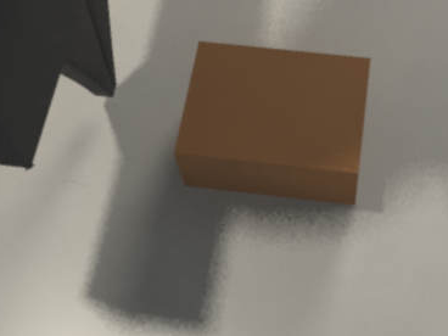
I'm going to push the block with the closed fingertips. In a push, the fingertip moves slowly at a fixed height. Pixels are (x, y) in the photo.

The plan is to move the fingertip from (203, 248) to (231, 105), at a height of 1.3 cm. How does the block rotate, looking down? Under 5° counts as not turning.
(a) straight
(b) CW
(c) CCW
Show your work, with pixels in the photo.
In the photo, it goes mostly up.
The center of mass is at (276, 122).
The push's line passes left of the center of mass.
Pushing up, left of the center of mass, turns it clockwise.
Answer: b
